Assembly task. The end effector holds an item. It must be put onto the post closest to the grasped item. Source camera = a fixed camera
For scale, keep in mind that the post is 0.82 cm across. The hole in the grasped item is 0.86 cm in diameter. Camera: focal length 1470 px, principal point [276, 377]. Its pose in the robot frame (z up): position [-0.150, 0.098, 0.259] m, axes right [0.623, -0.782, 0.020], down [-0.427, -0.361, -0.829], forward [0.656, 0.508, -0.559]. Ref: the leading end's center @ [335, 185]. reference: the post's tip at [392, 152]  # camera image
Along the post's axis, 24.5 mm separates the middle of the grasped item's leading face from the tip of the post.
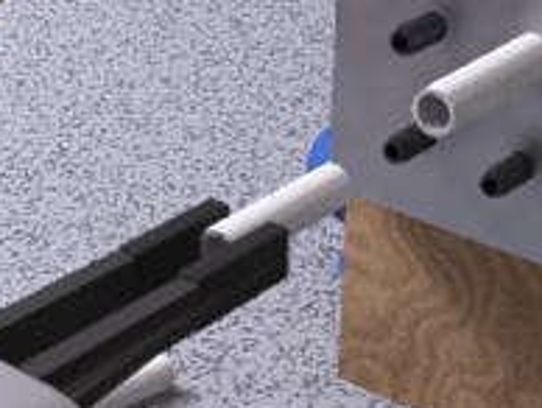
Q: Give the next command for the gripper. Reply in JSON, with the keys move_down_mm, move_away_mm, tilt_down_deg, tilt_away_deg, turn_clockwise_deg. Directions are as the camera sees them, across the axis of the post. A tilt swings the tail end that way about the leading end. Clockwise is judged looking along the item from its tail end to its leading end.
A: {"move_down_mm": 0.0, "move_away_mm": 0.0, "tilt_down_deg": 0, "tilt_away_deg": 0, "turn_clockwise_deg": 0}
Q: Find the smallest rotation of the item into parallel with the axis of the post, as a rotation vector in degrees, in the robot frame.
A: [0, 0, 0]
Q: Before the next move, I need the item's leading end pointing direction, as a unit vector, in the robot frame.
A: [1.00, 0.00, 0.00]
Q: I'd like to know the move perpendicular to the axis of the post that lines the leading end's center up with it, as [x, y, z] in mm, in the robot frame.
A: [0.0, 0.0, 0.0]
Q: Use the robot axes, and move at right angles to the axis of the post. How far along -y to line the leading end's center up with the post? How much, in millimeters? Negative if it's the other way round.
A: 0.0
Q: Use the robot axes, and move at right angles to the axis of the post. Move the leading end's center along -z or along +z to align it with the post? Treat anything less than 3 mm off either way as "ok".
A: ok
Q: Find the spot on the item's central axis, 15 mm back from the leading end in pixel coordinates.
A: [297, 206]
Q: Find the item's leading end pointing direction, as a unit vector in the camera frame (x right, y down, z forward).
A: [0.62, -0.43, 0.66]
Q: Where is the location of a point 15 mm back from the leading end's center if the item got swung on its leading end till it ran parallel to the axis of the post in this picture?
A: [297, 206]
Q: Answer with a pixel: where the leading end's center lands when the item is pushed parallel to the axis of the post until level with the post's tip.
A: [392, 152]
